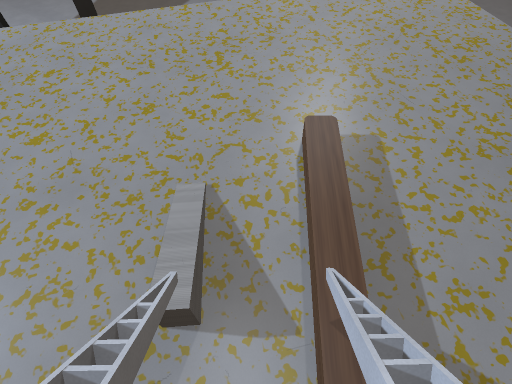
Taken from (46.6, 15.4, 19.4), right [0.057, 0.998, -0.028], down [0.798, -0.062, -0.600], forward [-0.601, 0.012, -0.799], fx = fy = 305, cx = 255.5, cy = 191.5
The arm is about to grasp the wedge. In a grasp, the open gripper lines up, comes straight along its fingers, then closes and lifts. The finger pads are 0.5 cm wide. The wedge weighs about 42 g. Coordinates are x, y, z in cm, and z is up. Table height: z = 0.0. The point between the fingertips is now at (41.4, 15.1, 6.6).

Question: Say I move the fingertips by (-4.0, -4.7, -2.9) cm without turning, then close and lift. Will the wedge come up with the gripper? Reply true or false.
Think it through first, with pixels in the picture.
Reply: Open fingertips: (115, 234) and (225, 231)
Their height above the table: 3.7 cm
Way in: clear.
Between the pads: nothing. They close 1.3 cm to the side of it.
Answer: false
